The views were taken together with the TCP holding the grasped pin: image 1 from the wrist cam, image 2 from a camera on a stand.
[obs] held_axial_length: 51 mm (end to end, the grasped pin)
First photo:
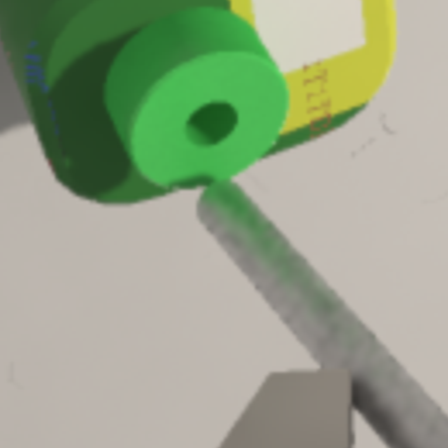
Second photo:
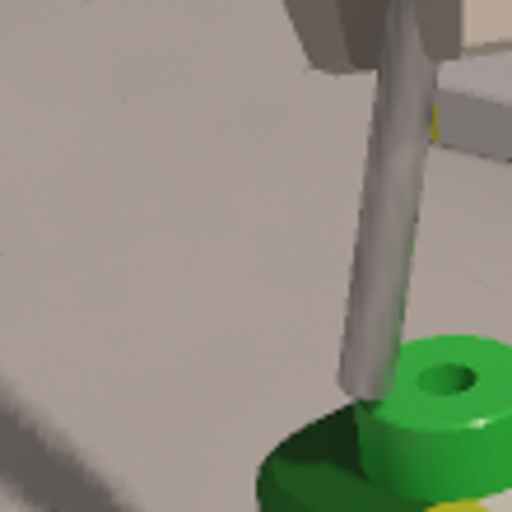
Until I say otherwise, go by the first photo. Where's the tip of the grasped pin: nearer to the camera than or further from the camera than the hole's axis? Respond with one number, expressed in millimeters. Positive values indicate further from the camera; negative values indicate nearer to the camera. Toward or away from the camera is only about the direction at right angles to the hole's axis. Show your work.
The first photo: tip at (217, 200), hole at (211, 124)
The second photo: tip at (365, 389), hole at (446, 379)
Let g be the gap along the axis, d the offset away from the first photo's camera, and s the offset to the right in the first photo
s ≈ -3.1 mm
In the first photo it looks 7.4 mm out along the axis: 0.7 g + 0.72 d + 0.01 s = 7.4
In the second photo it looks -0.3 mm out along the axis: 0.86 g - 0.39 d - 0.33 s = -0.3
Solving: g = 2.2 mm, d = 8.2 mm
Answer: +8.2

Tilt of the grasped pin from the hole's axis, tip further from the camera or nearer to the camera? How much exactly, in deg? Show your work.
Tip at (217, 200)
30 mm back along its center line: (356, 361)
If it were straight, that would be at (327, 417)
The difference has a component of 26.4 px nearer to the camera
At about 6.65 px/mm, that's 26.4 / 6.65 = 4.0 mm
Its tail end leans asin(4.0 / 30) = 8° that way, so its tip points further from the camera
Answer: 8° further

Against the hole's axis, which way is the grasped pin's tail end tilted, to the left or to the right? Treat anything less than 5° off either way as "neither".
right

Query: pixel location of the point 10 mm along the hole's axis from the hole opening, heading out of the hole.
(244, 186)

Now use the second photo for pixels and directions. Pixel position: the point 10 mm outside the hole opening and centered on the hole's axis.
(438, 289)

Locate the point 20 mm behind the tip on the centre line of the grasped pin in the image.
(390, 205)

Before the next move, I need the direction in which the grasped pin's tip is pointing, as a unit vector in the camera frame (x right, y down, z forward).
[-0.22, 0.82, 0.53]

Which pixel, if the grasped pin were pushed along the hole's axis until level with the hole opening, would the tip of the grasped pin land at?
(367, 408)

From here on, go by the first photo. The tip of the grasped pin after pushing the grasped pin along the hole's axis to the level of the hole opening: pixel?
(210, 187)
